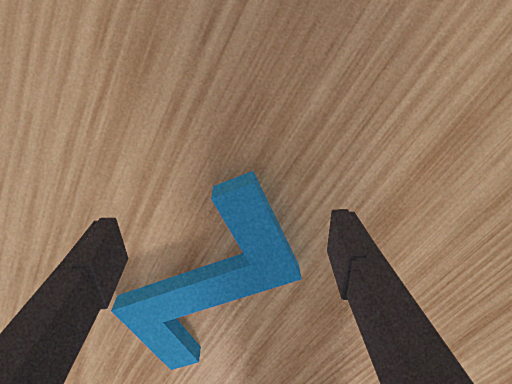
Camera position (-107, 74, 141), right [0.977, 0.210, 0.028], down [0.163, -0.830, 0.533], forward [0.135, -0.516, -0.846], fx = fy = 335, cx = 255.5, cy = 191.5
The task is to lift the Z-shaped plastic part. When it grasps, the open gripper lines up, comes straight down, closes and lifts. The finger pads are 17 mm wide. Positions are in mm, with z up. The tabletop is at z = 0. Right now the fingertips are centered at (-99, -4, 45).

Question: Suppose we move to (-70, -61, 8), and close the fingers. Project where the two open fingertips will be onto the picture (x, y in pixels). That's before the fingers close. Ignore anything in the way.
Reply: (197, 280) and (331, 275)

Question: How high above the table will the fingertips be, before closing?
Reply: 8 mm

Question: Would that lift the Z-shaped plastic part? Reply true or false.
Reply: false

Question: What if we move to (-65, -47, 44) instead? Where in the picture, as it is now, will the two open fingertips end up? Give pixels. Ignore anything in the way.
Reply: (201, 320) and (368, 314)

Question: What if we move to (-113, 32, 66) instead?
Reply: (38, 174) and (338, 164)
